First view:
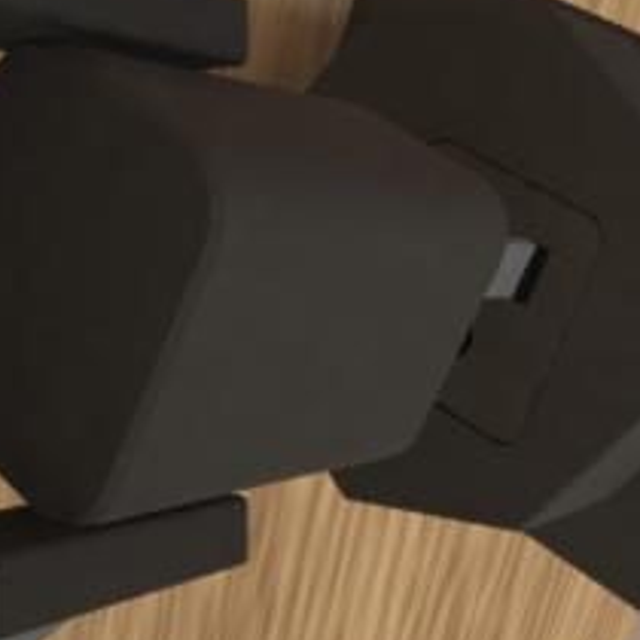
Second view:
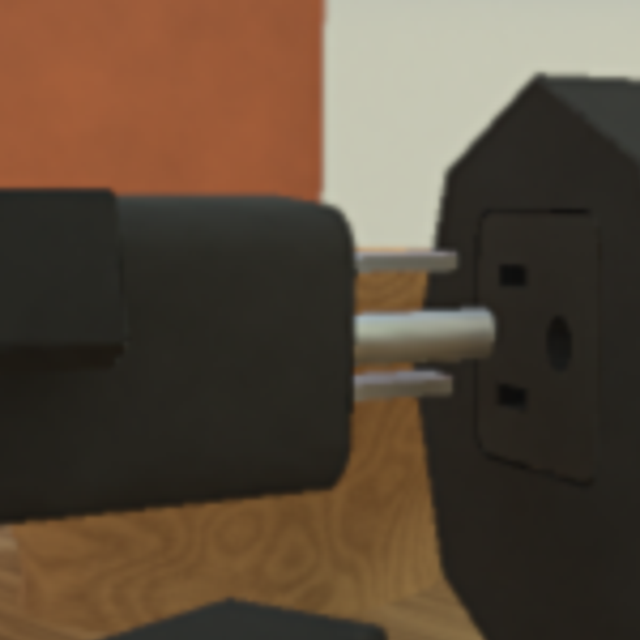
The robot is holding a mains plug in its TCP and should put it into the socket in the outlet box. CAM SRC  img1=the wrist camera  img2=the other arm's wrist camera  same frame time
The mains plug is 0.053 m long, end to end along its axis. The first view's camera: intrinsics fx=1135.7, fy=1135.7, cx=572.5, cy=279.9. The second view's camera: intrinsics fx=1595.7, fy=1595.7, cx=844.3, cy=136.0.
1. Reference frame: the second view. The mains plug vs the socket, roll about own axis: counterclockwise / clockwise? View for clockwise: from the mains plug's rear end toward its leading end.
clockwise
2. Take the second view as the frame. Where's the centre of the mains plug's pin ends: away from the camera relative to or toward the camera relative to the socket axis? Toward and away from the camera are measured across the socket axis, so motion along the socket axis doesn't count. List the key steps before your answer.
The second view: leading end at [465, 326], socket at [533, 340]
The first view: leading end at [457, 280], socket at [471, 289]
Let g be the gap along the axis, d the offset away from the second view's camera, and s the offset downward in the second view
s ≈ -1.8 mm
In the second view it looks 6.7 mm out along the axis: 0.91 g + 0.43 d = 6.7
In the first view it looks -1.1 mm across the axis (down is positive): -0.93 d - 0.38 s = -1.1
Solving: g = 6.5 mm, d = 1.9 mm
Answer: away
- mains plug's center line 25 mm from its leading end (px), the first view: [308, 280]
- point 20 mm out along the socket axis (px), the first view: [366, 291]
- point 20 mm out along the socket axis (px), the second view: [340, 351]
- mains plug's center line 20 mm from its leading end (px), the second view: [264, 336]
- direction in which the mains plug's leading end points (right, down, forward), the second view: [0.81, 0.02, 0.59]
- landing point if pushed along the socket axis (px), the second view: [525, 323]
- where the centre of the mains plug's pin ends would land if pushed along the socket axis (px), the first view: [488, 280]
